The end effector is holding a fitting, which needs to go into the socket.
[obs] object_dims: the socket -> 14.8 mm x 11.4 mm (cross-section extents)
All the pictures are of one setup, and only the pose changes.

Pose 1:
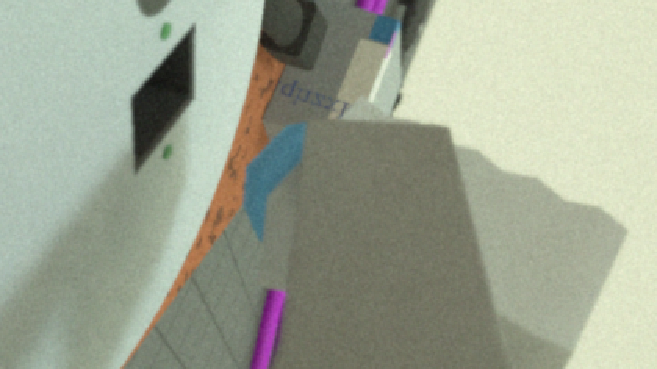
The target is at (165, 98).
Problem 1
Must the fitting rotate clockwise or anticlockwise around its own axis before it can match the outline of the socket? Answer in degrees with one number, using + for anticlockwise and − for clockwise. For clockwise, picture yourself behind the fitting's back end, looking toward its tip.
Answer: 1

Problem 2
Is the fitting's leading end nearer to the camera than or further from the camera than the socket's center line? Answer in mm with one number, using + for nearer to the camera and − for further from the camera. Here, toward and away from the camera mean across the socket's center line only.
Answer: -4.1

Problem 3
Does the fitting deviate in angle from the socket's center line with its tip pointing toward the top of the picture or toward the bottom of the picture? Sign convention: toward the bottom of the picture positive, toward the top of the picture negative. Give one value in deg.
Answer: -8

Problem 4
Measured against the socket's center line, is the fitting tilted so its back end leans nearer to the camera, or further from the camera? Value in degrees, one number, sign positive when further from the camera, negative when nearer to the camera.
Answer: -6

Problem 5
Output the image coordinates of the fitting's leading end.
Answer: (265, 164)

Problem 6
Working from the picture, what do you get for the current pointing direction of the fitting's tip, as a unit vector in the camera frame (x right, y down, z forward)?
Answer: [-0.87, -0.42, 0.26]

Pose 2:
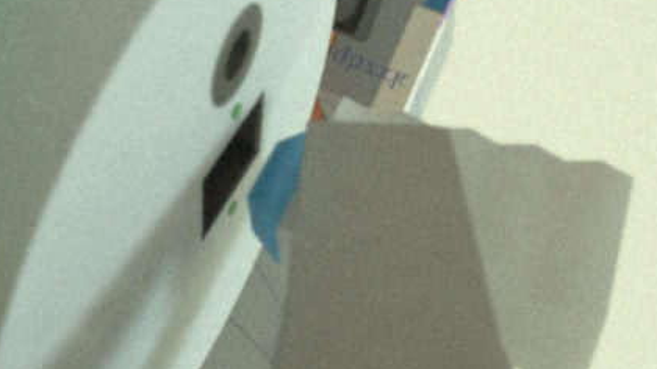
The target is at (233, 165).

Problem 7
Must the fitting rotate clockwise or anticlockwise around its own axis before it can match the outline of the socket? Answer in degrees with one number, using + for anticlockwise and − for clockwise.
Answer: 0

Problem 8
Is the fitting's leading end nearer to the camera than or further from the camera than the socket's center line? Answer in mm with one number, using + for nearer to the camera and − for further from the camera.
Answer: -1.5

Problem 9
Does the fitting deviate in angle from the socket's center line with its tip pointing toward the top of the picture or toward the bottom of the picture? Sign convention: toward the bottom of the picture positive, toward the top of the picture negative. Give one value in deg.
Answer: 7

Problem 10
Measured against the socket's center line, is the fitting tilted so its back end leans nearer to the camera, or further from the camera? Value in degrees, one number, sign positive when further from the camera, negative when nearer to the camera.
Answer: -5

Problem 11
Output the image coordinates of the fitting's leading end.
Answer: (264, 186)

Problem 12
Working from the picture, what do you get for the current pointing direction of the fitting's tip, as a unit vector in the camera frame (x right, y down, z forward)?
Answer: [-0.95, -0.24, 0.21]

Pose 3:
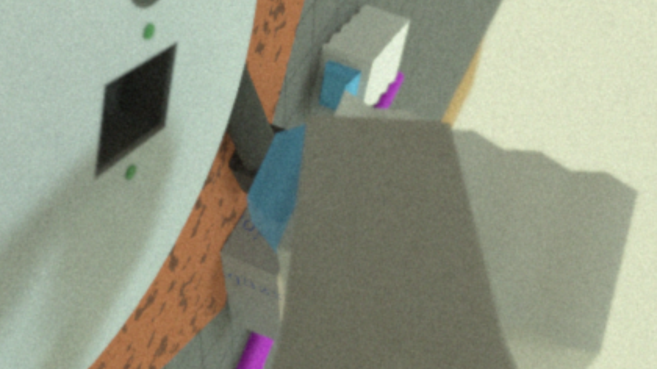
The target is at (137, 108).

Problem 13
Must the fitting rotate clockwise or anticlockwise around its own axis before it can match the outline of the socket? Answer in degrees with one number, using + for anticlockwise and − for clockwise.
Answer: -34

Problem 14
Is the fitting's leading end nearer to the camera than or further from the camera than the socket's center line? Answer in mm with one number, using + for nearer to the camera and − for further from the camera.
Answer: -5.2

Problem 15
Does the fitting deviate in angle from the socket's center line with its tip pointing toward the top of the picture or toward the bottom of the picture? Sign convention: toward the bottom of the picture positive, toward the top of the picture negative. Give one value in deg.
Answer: 3

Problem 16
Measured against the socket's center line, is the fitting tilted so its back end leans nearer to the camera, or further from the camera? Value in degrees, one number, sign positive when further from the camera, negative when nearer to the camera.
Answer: 2

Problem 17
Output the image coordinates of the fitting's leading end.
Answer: (263, 177)

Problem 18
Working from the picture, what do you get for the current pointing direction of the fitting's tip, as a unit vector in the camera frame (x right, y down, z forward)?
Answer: [-0.94, -0.30, 0.15]

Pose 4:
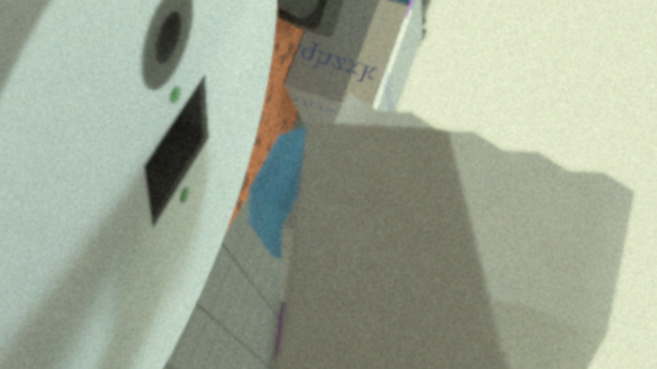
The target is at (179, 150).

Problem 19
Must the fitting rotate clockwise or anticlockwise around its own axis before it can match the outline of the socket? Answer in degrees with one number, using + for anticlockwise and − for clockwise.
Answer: 0

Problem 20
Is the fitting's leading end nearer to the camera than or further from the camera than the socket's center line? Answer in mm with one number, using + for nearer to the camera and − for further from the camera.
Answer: 0.0

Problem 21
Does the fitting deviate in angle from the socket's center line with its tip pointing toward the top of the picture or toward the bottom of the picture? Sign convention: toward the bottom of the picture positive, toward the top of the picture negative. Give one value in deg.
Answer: 0

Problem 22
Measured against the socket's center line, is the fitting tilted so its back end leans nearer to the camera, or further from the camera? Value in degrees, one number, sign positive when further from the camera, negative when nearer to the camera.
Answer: 0

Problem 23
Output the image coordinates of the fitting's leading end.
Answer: (263, 179)

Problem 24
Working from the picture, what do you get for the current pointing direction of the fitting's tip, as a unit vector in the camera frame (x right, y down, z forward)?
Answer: [-0.94, -0.30, 0.15]

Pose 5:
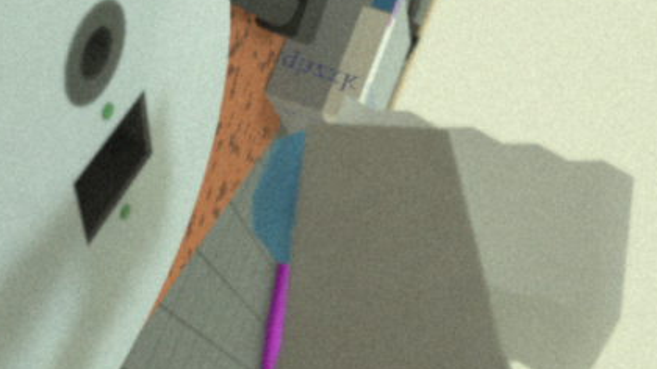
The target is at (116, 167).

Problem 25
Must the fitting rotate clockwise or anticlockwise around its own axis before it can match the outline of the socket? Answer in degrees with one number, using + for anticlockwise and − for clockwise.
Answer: 0

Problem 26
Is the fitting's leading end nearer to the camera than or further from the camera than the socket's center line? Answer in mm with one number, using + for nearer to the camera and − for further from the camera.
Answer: -2.9

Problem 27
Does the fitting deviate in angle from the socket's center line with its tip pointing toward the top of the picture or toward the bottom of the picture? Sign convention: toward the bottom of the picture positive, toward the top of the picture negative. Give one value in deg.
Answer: 4

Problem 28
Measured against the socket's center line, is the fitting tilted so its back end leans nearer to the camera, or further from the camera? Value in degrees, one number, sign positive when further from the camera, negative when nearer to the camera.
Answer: 3

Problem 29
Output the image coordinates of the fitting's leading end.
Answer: (264, 185)

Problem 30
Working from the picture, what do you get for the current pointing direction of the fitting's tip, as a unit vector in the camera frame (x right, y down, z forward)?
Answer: [-0.96, -0.25, 0.10]

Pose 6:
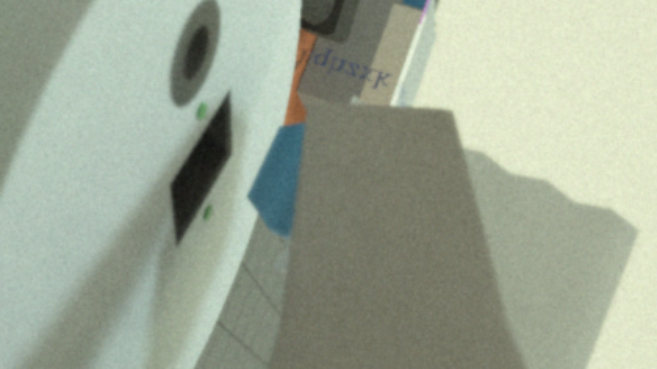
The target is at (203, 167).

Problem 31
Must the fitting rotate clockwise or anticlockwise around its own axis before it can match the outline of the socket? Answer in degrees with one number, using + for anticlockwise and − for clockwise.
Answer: -30

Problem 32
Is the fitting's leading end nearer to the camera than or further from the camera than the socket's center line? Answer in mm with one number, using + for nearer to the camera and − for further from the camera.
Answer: -0.9

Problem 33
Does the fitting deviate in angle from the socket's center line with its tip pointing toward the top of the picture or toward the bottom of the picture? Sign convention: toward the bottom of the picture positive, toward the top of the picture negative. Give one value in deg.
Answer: -6

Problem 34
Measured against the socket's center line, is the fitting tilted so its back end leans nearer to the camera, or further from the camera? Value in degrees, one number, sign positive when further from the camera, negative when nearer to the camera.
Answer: 7

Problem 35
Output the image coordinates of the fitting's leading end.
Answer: (265, 164)

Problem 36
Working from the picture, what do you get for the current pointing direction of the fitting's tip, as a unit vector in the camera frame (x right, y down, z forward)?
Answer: [-0.91, -0.41, 0.03]

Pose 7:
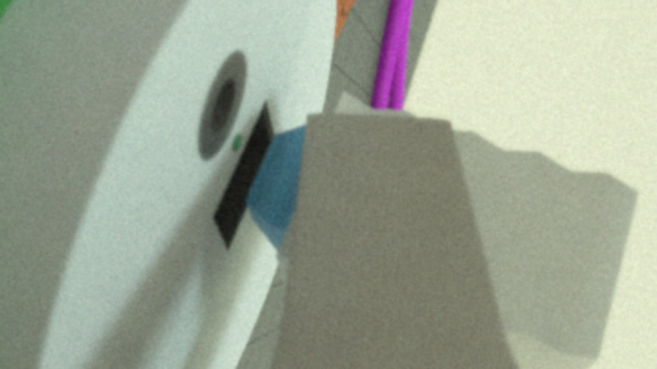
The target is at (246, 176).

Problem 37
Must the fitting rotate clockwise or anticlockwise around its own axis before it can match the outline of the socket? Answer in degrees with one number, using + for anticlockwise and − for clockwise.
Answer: 0

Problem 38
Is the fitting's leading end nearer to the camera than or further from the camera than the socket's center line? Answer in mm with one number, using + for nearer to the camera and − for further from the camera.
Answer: -0.2

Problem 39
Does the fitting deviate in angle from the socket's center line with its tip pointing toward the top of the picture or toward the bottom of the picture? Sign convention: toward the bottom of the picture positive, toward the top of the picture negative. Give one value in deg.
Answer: 0

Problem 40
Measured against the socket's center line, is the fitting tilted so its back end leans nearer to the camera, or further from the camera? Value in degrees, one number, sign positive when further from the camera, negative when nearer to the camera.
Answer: 0

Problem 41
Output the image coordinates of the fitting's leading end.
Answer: (263, 178)

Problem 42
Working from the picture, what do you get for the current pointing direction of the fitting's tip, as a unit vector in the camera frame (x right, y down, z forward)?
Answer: [-0.94, -0.30, 0.15]

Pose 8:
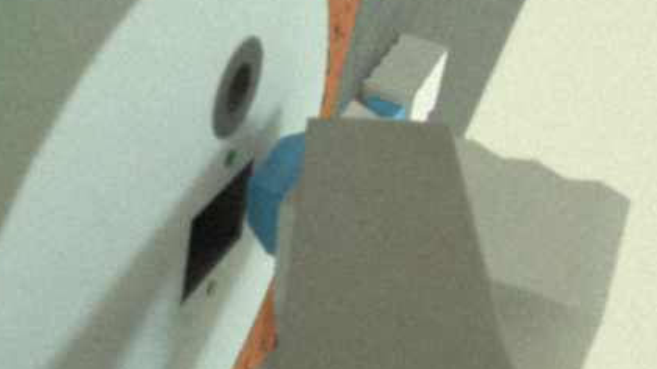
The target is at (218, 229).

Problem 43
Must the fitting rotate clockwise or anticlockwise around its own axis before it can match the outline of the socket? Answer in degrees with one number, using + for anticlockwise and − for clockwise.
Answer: -9

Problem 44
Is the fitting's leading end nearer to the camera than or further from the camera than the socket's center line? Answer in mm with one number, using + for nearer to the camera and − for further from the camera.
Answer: -2.9

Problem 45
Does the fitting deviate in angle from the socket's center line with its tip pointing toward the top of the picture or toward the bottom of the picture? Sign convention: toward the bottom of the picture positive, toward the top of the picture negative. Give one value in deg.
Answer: 1

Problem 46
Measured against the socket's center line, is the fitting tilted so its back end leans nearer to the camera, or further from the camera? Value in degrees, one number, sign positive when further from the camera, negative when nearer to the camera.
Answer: -1

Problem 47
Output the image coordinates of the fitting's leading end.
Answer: (263, 179)

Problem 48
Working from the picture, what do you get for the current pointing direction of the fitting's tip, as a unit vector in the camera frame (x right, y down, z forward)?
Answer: [-0.93, -0.31, 0.21]
